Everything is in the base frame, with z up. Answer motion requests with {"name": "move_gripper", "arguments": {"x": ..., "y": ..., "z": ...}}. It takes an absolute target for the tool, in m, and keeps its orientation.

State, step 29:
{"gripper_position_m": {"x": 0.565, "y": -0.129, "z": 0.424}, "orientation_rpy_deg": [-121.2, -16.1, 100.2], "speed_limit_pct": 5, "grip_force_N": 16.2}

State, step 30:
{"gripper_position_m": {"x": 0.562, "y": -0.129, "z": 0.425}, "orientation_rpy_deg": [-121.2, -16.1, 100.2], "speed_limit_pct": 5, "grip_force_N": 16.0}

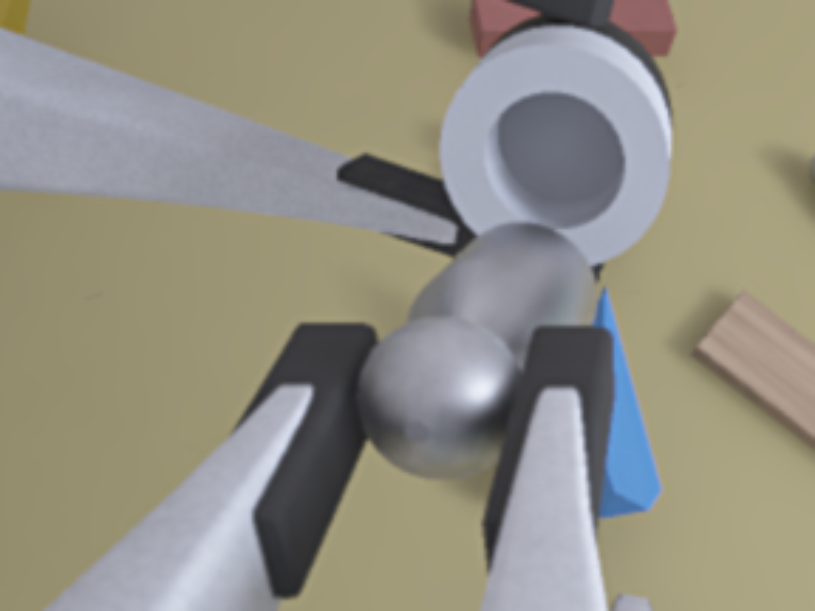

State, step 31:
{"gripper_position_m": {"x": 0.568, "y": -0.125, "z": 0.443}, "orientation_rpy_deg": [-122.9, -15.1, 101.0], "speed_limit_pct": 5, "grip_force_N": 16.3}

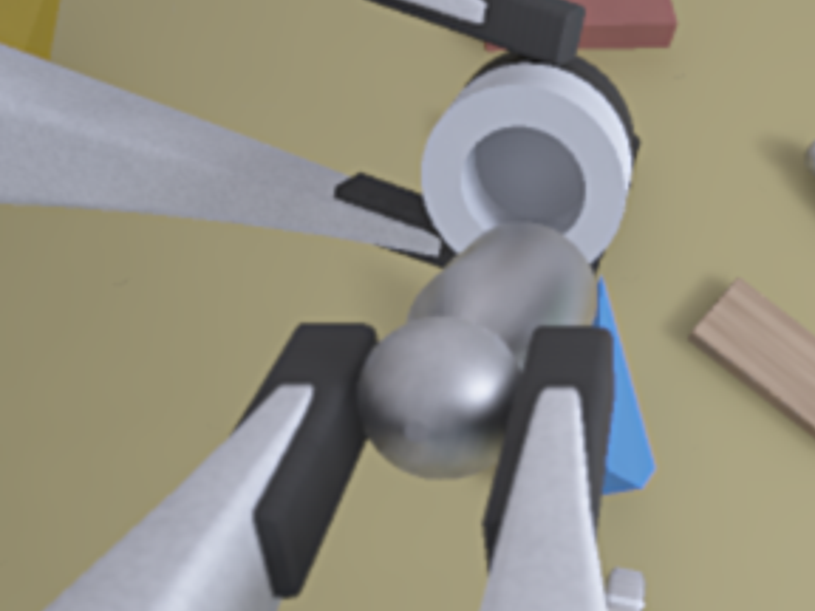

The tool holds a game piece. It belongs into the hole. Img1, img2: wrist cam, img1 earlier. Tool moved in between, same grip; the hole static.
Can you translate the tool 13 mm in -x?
{"name": "move_gripper", "arguments": {"x": 0.555, "y": -0.125, "z": 0.443}}

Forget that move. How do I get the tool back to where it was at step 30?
{"name": "move_gripper", "arguments": {"x": 0.562, "y": -0.129, "z": 0.425}}
